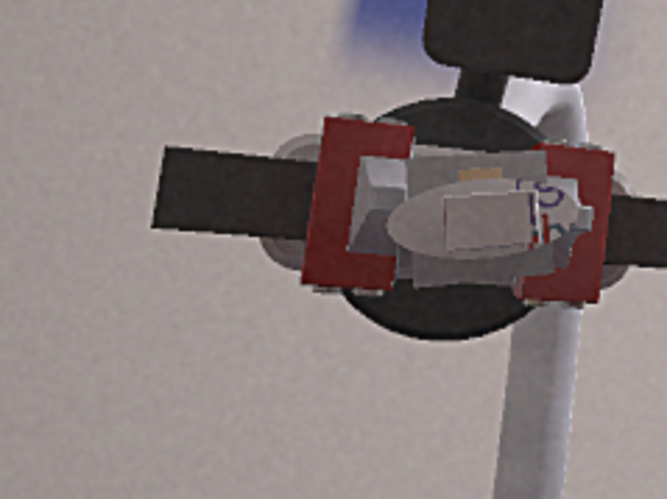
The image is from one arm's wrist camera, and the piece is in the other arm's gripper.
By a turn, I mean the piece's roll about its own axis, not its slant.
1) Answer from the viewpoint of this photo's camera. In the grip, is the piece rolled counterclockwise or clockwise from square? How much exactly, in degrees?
10.8 degrees counterclockwise
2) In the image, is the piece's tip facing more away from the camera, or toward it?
Toward
